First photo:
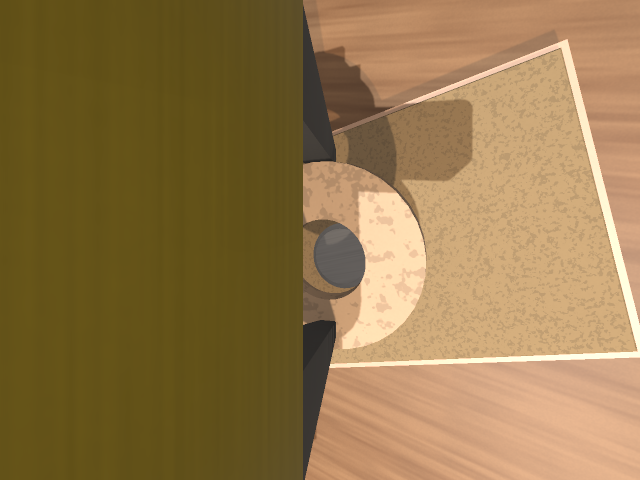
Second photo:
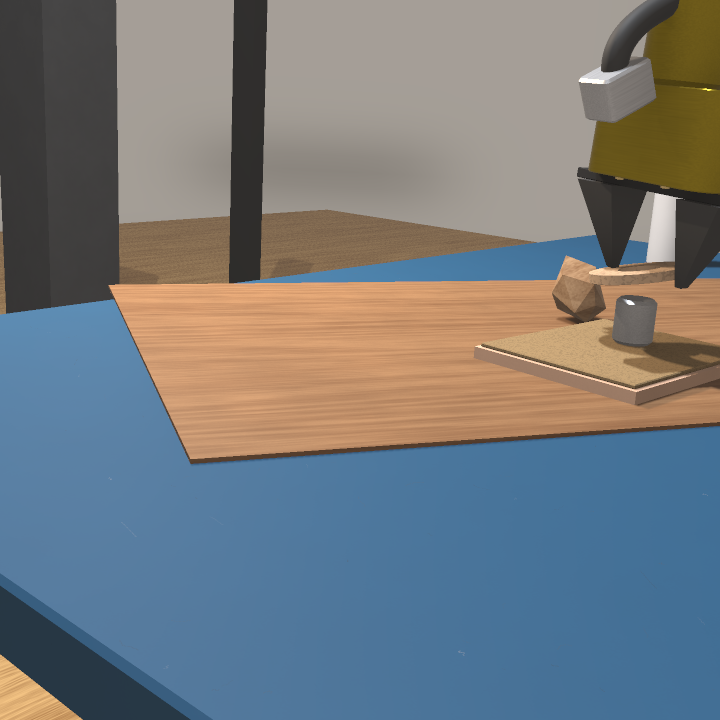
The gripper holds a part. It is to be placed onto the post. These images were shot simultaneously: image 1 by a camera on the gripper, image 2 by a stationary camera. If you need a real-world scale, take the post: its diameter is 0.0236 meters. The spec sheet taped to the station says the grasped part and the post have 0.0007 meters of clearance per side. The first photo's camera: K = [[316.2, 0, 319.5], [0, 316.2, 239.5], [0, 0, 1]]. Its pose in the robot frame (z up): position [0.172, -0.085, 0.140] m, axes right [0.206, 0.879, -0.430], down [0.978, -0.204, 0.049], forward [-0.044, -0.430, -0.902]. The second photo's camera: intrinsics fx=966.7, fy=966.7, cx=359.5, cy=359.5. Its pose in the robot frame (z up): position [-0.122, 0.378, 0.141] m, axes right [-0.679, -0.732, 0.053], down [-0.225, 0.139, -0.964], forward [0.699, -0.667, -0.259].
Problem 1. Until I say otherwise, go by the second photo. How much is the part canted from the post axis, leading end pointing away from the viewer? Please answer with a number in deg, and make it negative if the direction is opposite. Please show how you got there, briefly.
If it were straight, the part would be seen about 81° from end-on
It's seen about 83° from end-on
Its rear end leans 83 - 81 = 2° away from the viewer, so its leading end points toward the viewer
=> -2
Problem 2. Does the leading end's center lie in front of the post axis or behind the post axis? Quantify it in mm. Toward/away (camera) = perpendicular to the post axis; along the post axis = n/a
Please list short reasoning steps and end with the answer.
The second photo: leading end at [640, 277], post at [637, 298]
The first photo: leading end at [330, 255], post at [340, 256]
Let g be the gap along the axis, d the offset away from the second photo's camera, and s the offset to the right in the second photo
s ≈ 0.0 mm
In the second photo it looks 12.1 mm out along the axis: 0.98 g + 0.18 d = 12.1
In the first photo it looks 3.1 mm out along the axis: 0.38 g + 0.82 d + 0.43 s = 3.1
Solving: g = 12.7 mm, d = -2.1 mm
=> in front, 2.1 mm
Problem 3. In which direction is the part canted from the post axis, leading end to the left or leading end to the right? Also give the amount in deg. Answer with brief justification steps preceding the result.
Leading end at [640, 277]
10 mm back along its center line: [638, 260]
If it were straight, that would be at [642, 261]
The difference has a component of 3.3 px to the left
At about 1.78 px/mm, that's 3.3 / 1.78 = 1.9 mm
Its rear end leans asin(1.9 / 10) = 11° that way, so its leading end points to the right
=> right, 11 degrees
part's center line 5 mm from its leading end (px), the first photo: [325, 260]
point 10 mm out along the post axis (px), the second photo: [639, 281]
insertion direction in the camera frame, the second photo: [-0.05, 0.96, 0.26]
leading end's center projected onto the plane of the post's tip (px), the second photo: [637, 299]
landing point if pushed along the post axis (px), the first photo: [344, 252]
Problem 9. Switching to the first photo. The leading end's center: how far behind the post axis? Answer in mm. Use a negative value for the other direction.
-1.8
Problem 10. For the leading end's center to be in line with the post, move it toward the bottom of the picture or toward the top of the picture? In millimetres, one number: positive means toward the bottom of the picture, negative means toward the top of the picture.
1.0
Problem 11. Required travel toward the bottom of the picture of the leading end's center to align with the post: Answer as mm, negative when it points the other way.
1.0
